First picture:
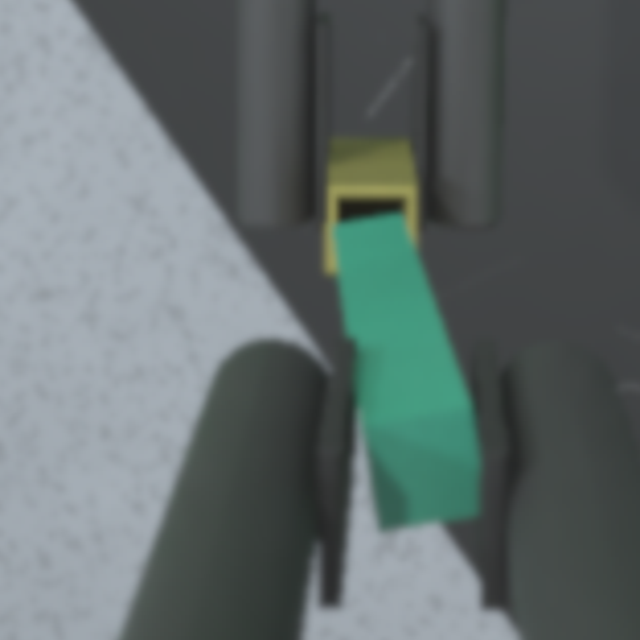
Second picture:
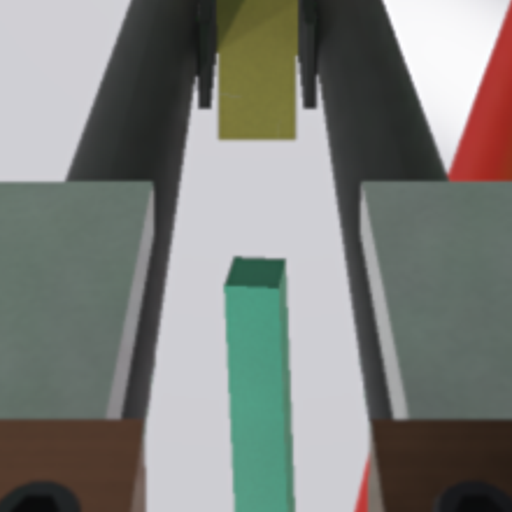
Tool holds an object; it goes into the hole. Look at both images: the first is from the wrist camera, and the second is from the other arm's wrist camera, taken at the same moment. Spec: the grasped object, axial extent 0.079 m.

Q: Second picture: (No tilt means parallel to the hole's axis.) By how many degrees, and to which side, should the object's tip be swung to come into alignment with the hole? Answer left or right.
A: 2 degrees, right
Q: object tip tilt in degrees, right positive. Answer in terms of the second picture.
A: -2
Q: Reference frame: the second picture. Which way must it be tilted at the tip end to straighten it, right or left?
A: right
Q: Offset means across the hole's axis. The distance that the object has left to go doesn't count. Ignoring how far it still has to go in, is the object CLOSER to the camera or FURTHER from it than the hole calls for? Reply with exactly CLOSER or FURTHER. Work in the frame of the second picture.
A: CLOSER
